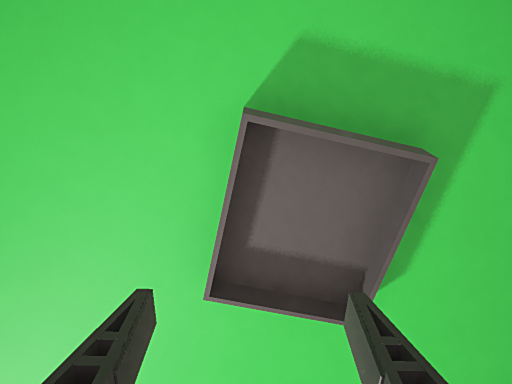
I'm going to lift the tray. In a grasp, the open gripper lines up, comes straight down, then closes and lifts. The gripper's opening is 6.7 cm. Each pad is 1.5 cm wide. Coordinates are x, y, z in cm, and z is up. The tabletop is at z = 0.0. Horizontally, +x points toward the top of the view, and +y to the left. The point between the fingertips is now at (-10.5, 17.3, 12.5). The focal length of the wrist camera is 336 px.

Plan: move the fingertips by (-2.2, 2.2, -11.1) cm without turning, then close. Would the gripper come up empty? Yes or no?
No

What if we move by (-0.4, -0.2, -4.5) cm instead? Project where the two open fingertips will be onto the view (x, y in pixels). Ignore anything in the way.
(186, 246) and (326, 249)

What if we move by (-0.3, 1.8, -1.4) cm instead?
(120, 288) and (290, 291)

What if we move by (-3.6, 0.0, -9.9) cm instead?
(202, 244) and (303, 246)

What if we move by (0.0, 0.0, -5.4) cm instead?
(185, 229) and (319, 232)

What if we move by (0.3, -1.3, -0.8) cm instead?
(194, 283) and (375, 286)

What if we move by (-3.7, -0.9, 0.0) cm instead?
(188, 380) and (357, 383)
